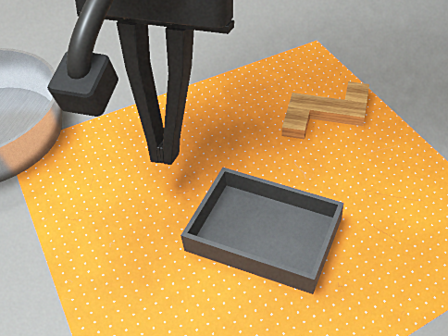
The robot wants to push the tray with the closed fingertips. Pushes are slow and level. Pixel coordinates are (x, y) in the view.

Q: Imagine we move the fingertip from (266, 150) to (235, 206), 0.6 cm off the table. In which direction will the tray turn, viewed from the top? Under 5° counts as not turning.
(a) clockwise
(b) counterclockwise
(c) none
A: b

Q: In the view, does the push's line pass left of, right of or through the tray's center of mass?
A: Left of it

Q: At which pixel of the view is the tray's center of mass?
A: (265, 229)

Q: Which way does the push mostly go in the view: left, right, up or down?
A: down
